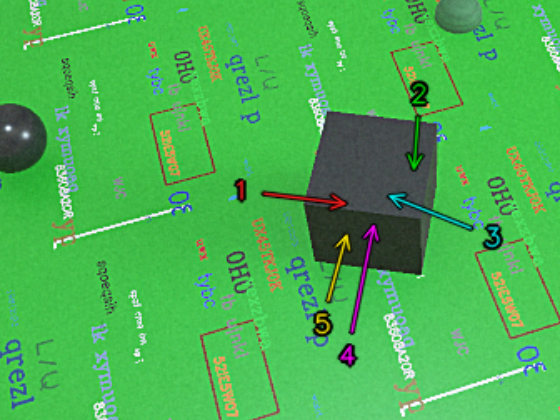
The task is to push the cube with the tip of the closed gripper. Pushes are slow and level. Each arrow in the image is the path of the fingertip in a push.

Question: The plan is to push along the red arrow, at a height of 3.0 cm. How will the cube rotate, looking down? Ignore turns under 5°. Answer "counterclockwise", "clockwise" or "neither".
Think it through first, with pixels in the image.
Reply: The push goes from [263, 193] to [344, 203].
In the image, it goes mostly right.
The center of mass is at [374, 193].
The push's line passes below the center of mass.
Pushing right, below the center of mass, turns it counterclockwise.
Answer: counterclockwise
